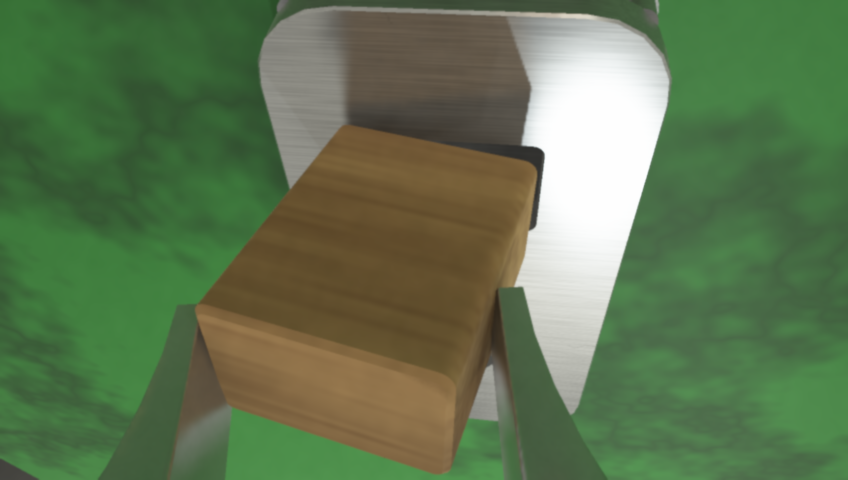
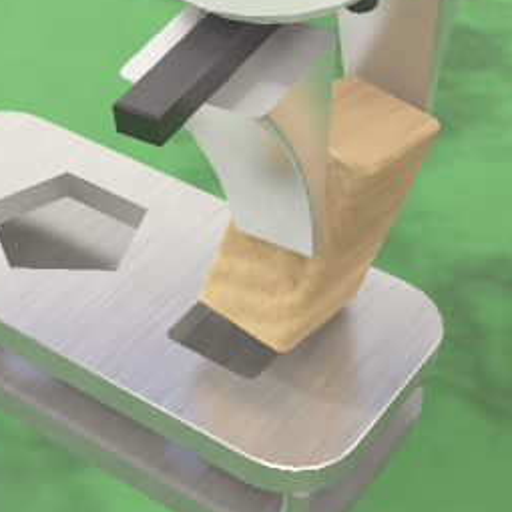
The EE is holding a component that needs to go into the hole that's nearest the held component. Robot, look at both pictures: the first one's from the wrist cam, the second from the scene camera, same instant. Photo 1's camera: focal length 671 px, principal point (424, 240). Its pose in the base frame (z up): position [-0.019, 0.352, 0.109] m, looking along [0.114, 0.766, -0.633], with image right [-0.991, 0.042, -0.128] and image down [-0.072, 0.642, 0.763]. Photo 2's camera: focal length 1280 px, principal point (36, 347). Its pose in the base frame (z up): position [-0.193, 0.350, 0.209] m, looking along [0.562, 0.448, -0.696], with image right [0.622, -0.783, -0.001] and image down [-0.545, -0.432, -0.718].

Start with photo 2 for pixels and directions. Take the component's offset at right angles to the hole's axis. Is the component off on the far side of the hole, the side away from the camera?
No
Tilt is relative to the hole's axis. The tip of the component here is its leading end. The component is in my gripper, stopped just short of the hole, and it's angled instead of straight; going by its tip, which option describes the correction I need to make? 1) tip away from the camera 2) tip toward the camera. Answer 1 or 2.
1
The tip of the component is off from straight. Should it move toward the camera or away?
away
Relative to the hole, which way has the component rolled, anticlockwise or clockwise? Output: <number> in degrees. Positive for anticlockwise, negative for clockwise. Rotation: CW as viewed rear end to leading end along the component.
-1
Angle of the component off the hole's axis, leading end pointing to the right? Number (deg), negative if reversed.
-12
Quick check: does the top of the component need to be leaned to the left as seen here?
Yes.
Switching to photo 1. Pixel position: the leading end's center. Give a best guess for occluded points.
(434, 192)
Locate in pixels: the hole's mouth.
(446, 186)
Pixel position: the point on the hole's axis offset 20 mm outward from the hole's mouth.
(433, 274)
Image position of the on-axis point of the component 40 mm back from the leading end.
(335, 375)
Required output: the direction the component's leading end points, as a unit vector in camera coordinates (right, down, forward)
[0.33, -0.64, 0.70]
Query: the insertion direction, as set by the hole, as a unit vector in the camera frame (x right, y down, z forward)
[0.13, -0.76, 0.63]
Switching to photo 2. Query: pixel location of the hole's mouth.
(250, 314)
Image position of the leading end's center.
(277, 298)
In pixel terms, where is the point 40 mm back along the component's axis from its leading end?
(352, 134)
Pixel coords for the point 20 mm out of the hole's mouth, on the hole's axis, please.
(262, 241)
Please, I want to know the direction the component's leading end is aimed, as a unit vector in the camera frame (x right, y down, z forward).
[-0.23, 0.75, 0.62]
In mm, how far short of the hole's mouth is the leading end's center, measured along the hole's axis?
6 mm
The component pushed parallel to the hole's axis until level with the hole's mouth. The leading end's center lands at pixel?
(273, 321)
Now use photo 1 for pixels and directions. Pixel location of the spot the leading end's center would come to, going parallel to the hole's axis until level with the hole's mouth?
(439, 166)
